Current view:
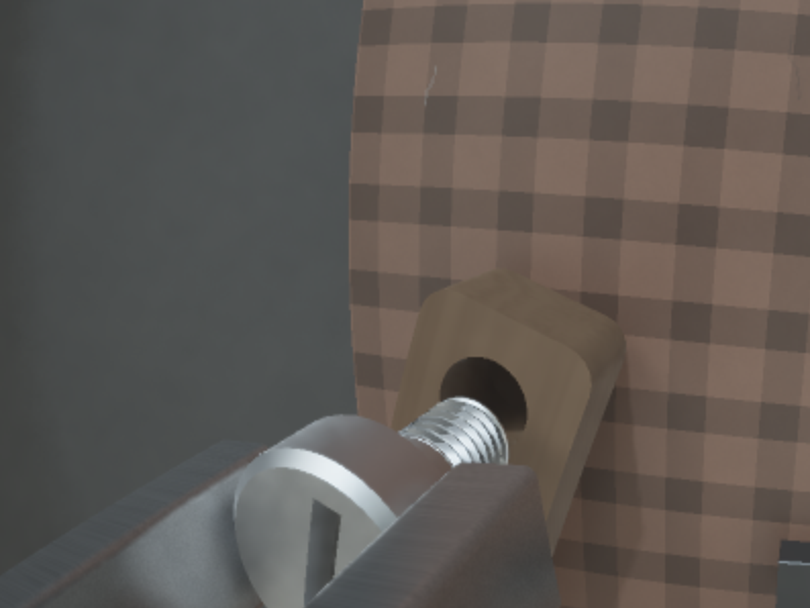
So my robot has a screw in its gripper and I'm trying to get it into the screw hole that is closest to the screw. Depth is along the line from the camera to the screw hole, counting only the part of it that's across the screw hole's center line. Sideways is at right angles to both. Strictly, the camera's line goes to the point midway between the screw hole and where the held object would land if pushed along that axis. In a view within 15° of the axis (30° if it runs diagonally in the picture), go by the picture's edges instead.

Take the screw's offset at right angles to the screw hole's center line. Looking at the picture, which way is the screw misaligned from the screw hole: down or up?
Down
